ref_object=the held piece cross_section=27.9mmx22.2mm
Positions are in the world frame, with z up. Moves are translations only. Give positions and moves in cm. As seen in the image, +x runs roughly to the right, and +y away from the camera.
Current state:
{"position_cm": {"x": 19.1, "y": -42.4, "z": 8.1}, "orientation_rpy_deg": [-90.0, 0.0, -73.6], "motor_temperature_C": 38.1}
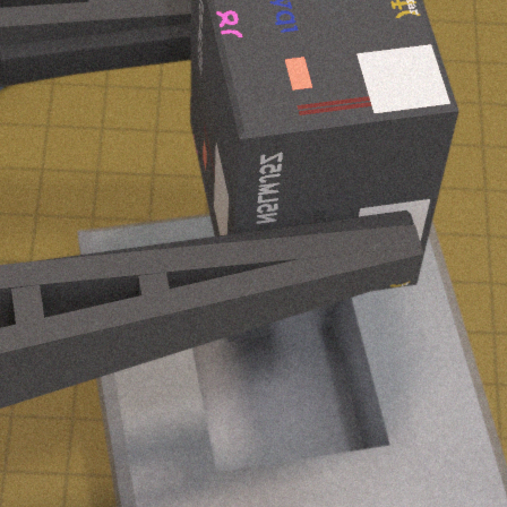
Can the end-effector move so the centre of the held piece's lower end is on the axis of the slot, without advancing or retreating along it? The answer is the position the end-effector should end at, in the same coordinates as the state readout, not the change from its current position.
{"x": 19.1, "y": -42.4, "z": 8.1}
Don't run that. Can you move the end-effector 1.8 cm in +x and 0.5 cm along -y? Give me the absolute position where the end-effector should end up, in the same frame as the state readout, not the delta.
{"x": 20.9, "y": -42.9, "z": 8.1}
